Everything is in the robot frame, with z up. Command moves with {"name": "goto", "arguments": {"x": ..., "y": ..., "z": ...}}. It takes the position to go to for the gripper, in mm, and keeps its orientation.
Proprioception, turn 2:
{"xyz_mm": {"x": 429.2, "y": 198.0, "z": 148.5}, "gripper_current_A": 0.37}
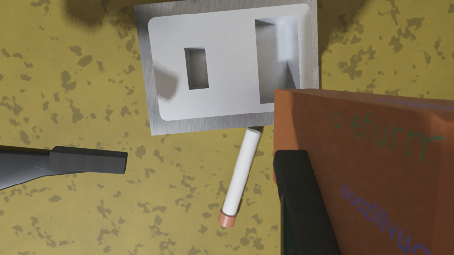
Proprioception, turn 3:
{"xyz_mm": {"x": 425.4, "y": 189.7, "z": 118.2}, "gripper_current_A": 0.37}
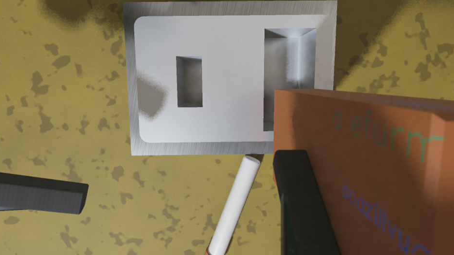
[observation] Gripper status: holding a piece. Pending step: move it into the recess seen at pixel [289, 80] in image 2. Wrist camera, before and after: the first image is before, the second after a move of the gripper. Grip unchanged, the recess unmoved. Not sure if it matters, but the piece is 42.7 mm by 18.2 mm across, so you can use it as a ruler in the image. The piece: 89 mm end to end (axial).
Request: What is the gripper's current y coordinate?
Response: 189.7 mm
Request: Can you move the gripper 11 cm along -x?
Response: {"name": "goto", "arguments": {"x": 315.4, "y": 189.7, "z": 118.2}}
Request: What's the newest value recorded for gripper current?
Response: 0.37 A
